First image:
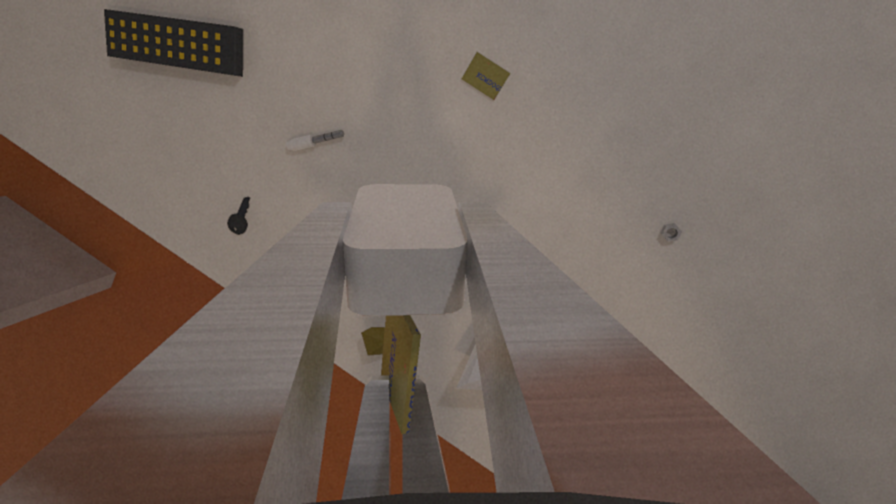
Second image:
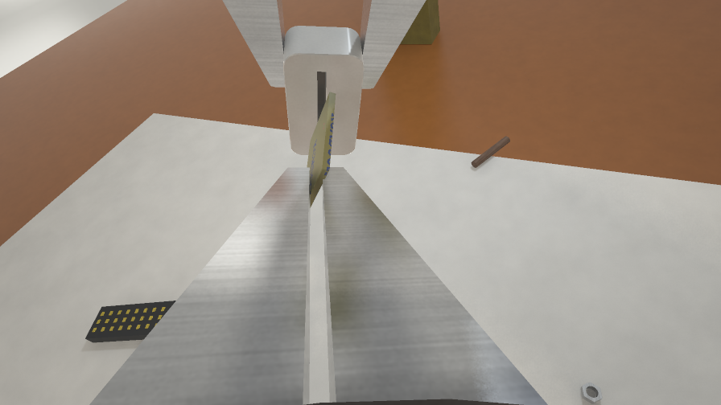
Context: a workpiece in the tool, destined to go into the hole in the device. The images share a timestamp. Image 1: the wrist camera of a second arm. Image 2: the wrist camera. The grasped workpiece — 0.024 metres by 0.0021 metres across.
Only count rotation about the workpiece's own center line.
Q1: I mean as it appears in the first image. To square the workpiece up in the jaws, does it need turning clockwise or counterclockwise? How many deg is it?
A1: 16 degrees clockwise

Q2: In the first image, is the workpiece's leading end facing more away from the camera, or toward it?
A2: toward

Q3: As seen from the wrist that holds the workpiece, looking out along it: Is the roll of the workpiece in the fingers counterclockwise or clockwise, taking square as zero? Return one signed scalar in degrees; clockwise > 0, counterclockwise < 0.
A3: 16

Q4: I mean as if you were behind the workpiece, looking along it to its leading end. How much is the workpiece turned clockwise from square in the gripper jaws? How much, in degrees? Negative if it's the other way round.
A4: 16

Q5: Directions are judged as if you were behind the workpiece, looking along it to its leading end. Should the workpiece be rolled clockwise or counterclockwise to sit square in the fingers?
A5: counterclockwise
